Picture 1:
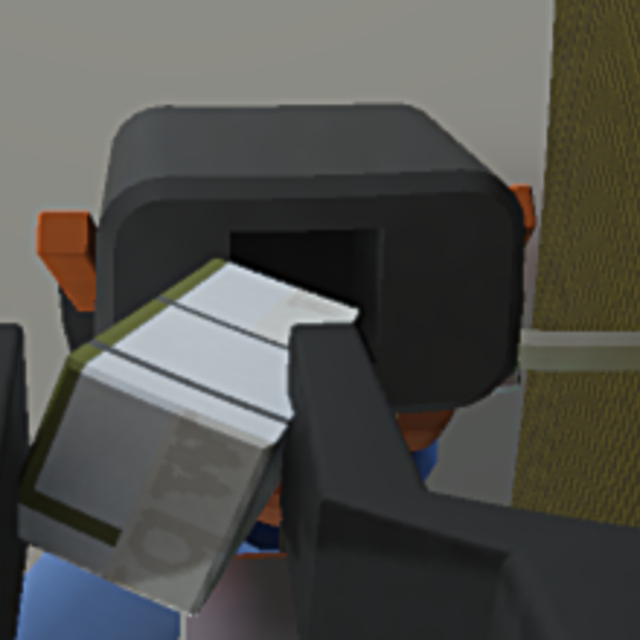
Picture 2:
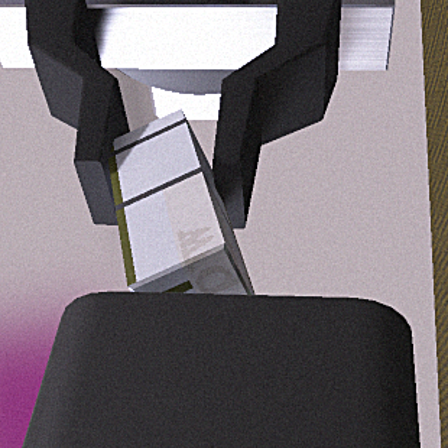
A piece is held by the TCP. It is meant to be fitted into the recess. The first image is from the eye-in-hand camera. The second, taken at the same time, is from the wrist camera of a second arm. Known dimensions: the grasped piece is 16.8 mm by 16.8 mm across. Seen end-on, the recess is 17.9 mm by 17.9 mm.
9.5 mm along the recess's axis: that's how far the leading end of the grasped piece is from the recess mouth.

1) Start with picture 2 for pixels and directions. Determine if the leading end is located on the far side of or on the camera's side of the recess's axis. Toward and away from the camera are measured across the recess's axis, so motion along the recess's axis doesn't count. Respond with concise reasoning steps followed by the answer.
Picture 2: leading end at (197, 303), recess at (229, 360)
Picture 1: leading end at (260, 349), recess at (305, 300)
Let g be the gap along the axis, d the offset away from picture 2's camera, and s the offset to the right in picture 2
s ≈ -6.2 mm
In picture 2 it looks 8.5 mm out along the axis: 0.78 g - 0.63 d - 0.02 s = 8.5
In picture 1 it looks 3.9 mm out along the axis: 0.36 g - 0.92 d + 0.16 s = 3.9
Solving: g = 9.4 mm, d = -1.6 mm
Answer: Camera's side
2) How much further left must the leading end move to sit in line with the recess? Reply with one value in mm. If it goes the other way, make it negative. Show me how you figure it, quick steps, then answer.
Leading end at (197, 303), recess at (229, 360)
Gap along the axis ≈ 9.5 mm
Pushed straight in, it lands at (190, 348)
Its miss has a component of 40.4 px left
Scale that way ≈ 6.49 px/mm
Offset = 40.4 / 6.49 = 6.2 mm
Answer: -6.2
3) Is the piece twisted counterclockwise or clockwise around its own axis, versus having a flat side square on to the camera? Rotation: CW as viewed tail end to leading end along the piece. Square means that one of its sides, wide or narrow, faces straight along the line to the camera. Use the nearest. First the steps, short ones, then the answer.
Across its leading end, its midline runs from (153, 322) to (241, 283)
Square to the camera, that would run from (150, 315) to (244, 291)
So it's rolled about 12° clockwise
Answer: Clockwise
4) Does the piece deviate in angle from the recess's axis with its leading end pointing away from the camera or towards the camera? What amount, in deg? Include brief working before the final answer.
Leading end at (197, 303)
30 mm back along its center line: (172, 205)
If it were straight, that would be at (216, 184)
The difference has a component of 21.3 px away from the camera
At about 4.07 px/mm, that's 21.3 / 4.07 = 5.2 mm
Its tail end leans asin(5.2 / 30) = 10° that way, so its leading end points towards the camera
Answer: Towards, 10°
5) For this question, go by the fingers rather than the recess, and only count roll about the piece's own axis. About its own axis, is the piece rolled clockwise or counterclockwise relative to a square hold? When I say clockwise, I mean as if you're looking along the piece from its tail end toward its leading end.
Clockwise
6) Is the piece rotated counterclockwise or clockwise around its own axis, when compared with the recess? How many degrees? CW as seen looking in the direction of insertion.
Clockwise, 19°
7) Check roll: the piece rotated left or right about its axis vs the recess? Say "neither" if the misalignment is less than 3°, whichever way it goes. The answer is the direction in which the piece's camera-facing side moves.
Left
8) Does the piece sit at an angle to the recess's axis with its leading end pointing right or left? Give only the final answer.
Right
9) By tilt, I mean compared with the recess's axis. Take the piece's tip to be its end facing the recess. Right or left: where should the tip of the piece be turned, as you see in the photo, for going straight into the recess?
left
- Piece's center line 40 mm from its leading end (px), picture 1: (161, 459)
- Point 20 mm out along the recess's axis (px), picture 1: (327, 362)
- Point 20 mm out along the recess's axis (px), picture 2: (239, 269)
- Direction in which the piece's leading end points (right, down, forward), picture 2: [0.17, 0.56, -0.81]
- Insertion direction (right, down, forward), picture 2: [-0.10, 0.69, -0.72]
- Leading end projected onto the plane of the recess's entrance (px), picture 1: (254, 321)
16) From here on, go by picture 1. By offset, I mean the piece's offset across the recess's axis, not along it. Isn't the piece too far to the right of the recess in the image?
No
